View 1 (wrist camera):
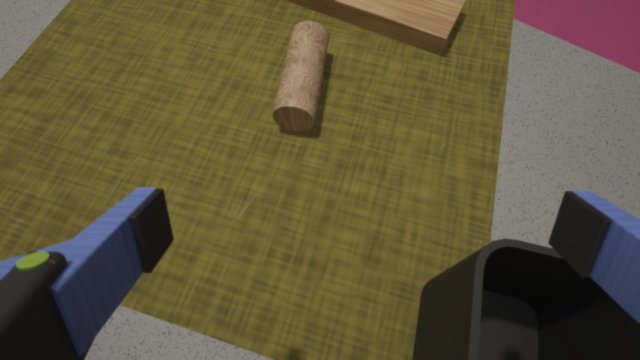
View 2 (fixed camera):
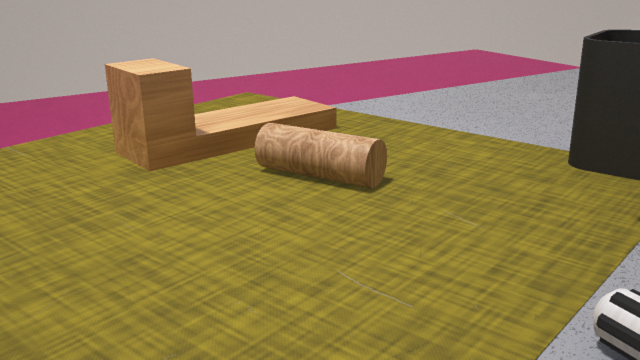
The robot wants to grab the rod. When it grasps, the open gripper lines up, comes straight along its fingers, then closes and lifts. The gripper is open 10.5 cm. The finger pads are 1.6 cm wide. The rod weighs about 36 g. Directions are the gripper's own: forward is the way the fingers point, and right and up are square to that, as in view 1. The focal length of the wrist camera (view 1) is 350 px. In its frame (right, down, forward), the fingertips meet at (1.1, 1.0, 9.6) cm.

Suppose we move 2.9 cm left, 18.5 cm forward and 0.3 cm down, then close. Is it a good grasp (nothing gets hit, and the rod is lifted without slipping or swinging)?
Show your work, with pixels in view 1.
Open fingertips: (230, 93) and (368, 94)
Their height above the table: 1.3 cm
Way in: clear.
The fingers overlap it by 3.0 cm from their tips.
Width at the pads: 3.2 cm
Once gripped, the pads press on it about 5° from head-on.
Weight: about 36 g
Center of mass: (302, 75)
The pads can hold that.
Answer: Yes.

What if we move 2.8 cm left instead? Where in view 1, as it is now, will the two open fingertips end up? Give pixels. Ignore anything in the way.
(68, 213) and (451, 216)

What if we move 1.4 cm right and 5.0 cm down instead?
(239, 343) and (557, 347)

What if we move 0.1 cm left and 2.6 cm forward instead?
(197, 175) and (506, 177)

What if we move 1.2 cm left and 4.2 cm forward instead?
(183, 158) and (457, 159)

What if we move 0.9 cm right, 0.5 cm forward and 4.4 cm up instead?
(183, 39) and (637, 40)
